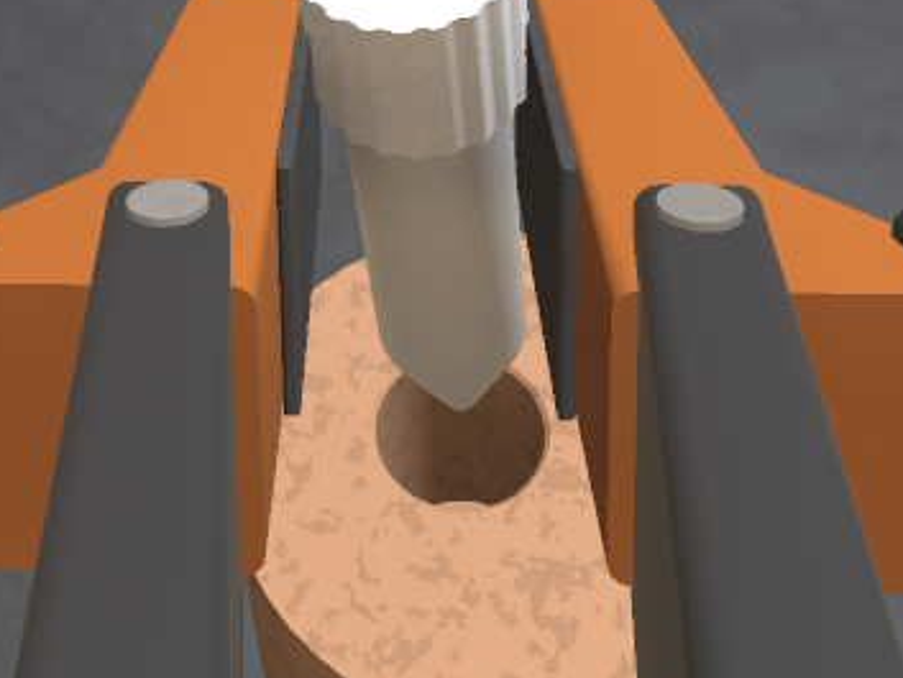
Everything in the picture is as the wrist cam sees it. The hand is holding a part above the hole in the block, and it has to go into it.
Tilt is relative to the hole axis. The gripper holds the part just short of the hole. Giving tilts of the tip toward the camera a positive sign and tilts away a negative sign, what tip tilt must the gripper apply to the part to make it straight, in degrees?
+4°

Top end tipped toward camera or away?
toward

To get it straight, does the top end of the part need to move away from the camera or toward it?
Away

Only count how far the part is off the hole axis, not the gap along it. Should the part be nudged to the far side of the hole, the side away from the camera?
No

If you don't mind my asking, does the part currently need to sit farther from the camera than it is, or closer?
closer

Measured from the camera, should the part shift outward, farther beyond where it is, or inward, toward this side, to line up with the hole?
Inward

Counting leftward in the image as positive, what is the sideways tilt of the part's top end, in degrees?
3°

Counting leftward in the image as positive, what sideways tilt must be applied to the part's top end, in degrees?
-3°
